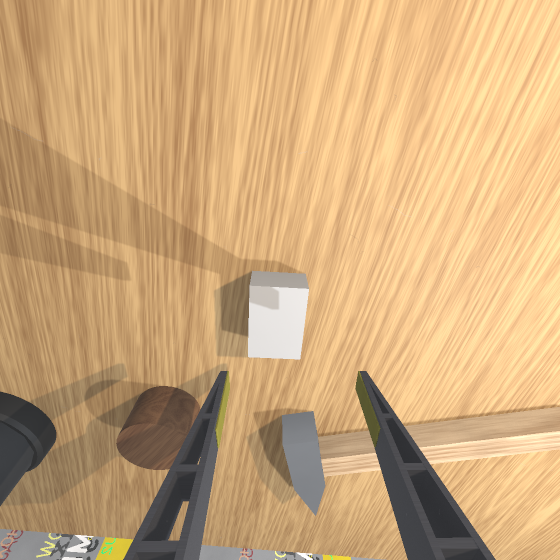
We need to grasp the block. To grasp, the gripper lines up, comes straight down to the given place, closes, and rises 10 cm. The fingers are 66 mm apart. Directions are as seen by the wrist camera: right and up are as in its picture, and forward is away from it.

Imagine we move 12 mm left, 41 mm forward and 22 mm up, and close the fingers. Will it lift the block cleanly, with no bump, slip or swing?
No

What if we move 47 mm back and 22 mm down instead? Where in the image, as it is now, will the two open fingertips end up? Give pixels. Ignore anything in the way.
(206, 489) and (391, 487)

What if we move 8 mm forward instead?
(232, 374) and (352, 374)

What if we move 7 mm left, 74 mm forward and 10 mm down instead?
(236, 360) and (321, 360)

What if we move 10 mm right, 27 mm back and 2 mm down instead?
(242, 407) and (396, 406)
